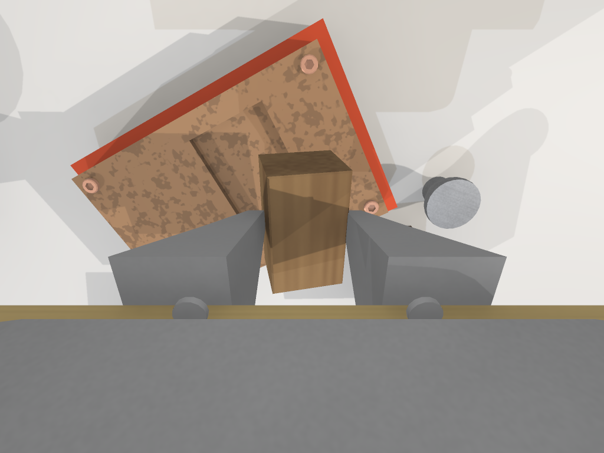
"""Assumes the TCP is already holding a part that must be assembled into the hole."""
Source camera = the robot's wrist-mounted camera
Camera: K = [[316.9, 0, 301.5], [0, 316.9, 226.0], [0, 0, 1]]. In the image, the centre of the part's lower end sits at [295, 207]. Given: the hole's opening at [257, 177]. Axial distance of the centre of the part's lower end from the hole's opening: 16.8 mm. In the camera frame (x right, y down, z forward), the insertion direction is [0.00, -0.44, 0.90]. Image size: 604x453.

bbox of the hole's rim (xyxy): [189, 100, 318, 240]
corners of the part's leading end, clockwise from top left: [259, 155], [328, 151], [323, 249], [265, 256]
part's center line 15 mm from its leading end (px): [305, 228]
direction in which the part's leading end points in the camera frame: [-0.23, -0.48, 0.84]
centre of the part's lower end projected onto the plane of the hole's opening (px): [295, 191]
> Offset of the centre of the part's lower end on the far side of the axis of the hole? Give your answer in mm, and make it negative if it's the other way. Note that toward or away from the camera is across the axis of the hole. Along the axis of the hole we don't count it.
1.7
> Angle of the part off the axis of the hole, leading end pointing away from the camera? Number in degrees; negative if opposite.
-1
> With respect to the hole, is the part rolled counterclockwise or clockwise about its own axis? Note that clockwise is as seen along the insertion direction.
clockwise
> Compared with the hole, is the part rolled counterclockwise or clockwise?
clockwise
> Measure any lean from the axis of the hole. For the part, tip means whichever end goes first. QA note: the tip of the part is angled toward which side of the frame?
Left
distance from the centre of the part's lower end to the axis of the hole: 15.9 mm
